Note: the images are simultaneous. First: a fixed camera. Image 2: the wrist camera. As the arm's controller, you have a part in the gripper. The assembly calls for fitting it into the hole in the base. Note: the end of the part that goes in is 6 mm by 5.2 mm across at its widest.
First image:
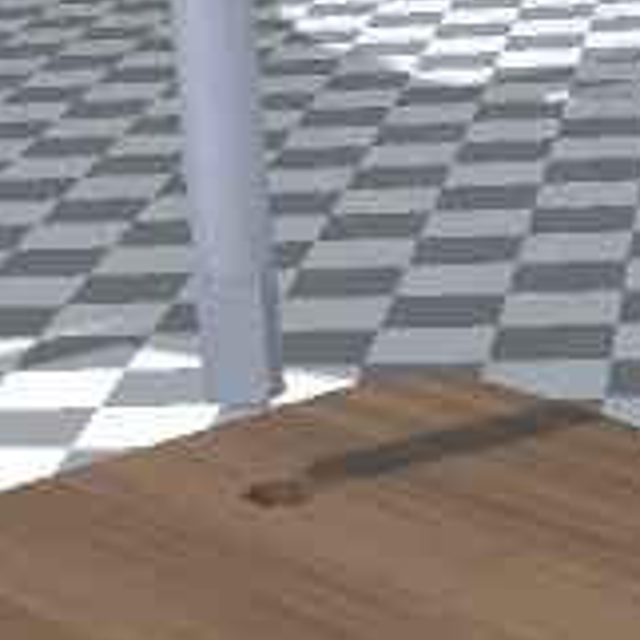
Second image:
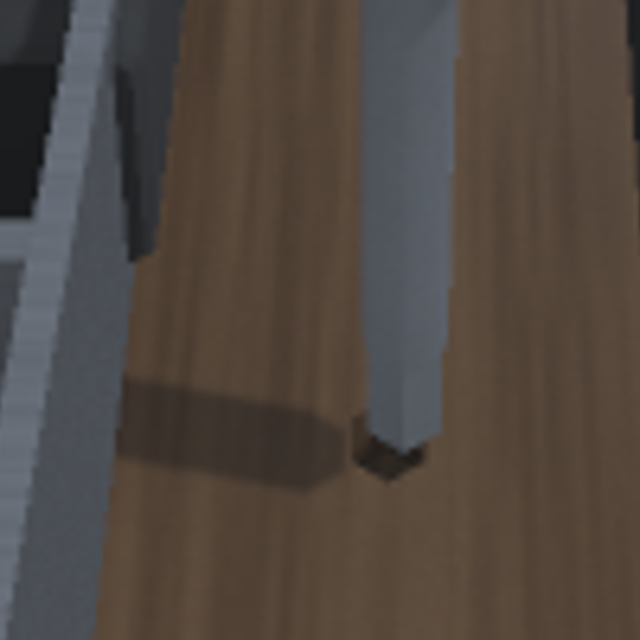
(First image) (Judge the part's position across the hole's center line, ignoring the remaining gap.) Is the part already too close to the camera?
No
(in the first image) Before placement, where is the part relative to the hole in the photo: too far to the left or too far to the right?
It's too far to the left.
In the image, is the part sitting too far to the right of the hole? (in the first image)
No
